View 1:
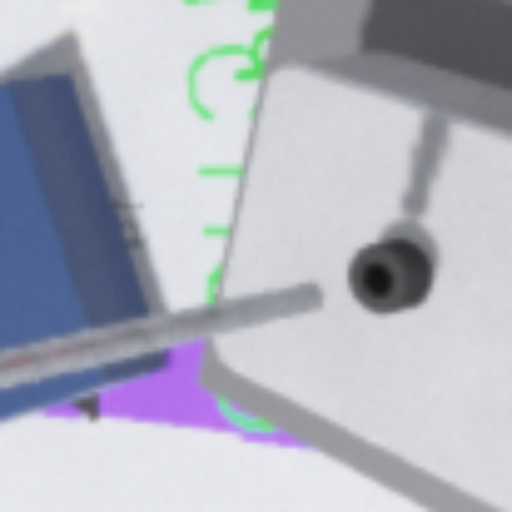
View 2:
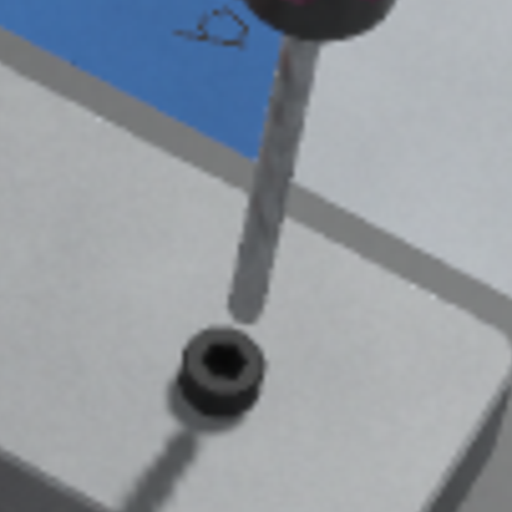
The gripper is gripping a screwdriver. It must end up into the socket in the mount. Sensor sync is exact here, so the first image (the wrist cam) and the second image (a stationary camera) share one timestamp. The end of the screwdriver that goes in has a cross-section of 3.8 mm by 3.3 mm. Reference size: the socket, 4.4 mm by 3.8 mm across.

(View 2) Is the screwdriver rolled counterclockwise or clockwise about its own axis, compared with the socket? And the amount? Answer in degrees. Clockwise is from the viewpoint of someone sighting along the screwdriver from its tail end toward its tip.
Can't tell exactly from this view: somewhere between 22 deg clockwise and 15 deg counterclockwise. I'd look again from closer, or from another side.

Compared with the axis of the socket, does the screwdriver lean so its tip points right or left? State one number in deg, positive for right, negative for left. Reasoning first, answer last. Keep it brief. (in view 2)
Tip at [244, 310]
50 mm back along its center line: [299, 50]
If it were straight, that would be at [299, 50]
The difference has a component of 0.0 px left
At about 10.5 px/mm, that's 0.0 / 10.5 = 0.0 mm
Its tail end leans asin(0.0 / 50) = 0° that way
Answer: 0
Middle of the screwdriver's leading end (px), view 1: [313, 295]
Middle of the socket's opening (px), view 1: [376, 279]
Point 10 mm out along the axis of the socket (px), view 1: [320, 293]
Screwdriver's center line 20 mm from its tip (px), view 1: [192, 324]
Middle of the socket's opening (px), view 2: [224, 360]
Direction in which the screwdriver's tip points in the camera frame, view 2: [0.04, 0.60, 0.80]
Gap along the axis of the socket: 10.1 mm
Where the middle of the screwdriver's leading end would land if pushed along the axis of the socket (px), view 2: [234, 359]
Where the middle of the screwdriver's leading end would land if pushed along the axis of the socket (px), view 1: [369, 282]
